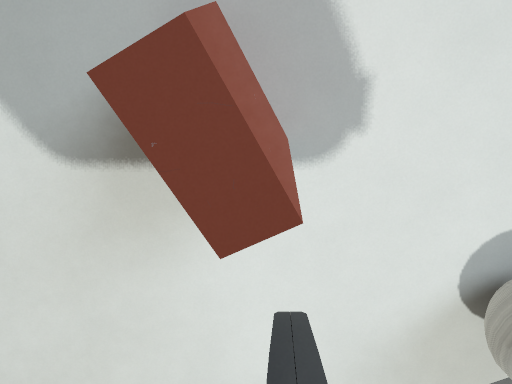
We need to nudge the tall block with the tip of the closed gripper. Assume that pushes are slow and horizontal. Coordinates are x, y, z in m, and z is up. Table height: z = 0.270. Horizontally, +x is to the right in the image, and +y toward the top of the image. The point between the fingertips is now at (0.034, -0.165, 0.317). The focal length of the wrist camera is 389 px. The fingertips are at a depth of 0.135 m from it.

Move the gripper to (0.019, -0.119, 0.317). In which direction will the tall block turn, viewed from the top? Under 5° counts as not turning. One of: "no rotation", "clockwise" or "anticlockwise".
no rotation
